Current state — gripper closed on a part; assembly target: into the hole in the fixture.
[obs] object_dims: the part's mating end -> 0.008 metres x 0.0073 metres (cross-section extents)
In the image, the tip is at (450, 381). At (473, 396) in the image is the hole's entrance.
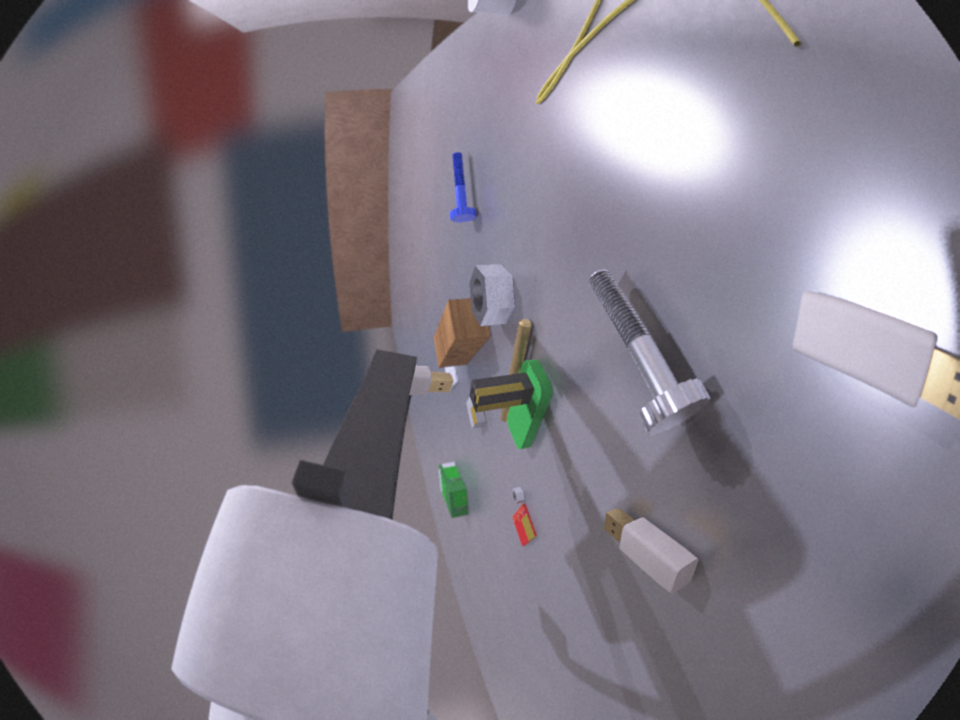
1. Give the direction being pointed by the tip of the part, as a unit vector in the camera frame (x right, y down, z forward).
[0.90, 0.05, 0.43]

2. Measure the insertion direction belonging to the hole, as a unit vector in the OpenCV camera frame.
[0.95, -0.11, 0.29]

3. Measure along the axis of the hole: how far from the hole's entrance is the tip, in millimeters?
9 mm

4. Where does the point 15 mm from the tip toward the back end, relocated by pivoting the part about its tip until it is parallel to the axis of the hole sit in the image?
(421, 385)

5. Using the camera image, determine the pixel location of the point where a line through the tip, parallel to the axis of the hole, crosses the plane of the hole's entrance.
(467, 379)

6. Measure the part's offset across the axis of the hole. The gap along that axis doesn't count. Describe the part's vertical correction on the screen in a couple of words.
Move it down

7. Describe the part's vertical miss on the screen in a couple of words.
Too far up

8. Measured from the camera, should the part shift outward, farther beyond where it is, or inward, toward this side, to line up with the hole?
Inward

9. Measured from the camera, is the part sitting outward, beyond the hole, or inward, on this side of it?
Outward

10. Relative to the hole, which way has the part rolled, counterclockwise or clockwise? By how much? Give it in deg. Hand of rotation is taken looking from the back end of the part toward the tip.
Can't tell exactly from this view: probably between 19° clockwise and 11° counterclockwise. I'd look again from closer, or from another side.

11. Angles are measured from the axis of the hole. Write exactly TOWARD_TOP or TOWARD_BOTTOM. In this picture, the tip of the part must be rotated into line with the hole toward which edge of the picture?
TOWARD_TOP

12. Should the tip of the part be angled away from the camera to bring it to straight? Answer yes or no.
no

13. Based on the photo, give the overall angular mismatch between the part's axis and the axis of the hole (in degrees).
13°
